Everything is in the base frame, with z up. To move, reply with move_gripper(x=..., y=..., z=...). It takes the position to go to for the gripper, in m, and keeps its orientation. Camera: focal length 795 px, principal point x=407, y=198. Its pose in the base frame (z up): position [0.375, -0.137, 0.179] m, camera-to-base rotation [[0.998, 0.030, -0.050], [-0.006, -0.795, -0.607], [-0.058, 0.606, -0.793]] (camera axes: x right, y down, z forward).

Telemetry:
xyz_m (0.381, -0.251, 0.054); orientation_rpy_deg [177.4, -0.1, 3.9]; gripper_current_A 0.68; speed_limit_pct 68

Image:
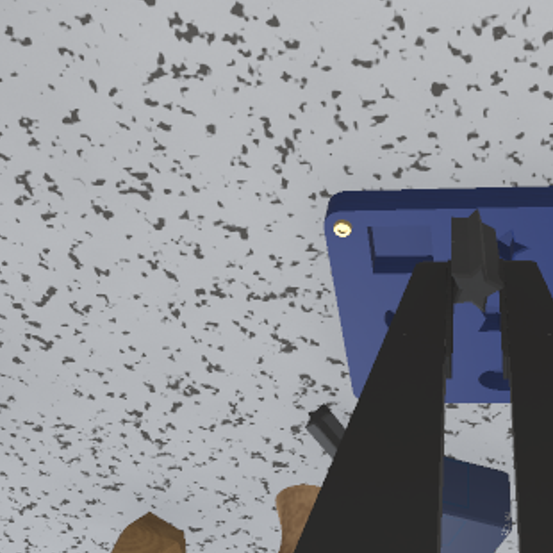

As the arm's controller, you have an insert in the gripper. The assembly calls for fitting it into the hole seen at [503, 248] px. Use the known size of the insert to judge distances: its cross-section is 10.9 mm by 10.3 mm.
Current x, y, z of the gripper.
(0.381, -0.251, 0.054)
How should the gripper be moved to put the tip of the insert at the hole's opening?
move_gripper(x=0.391, y=-0.275, z=0.033)
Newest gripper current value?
0.68 A
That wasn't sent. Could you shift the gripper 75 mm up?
move_gripper(x=0.381, y=-0.251, z=0.129)
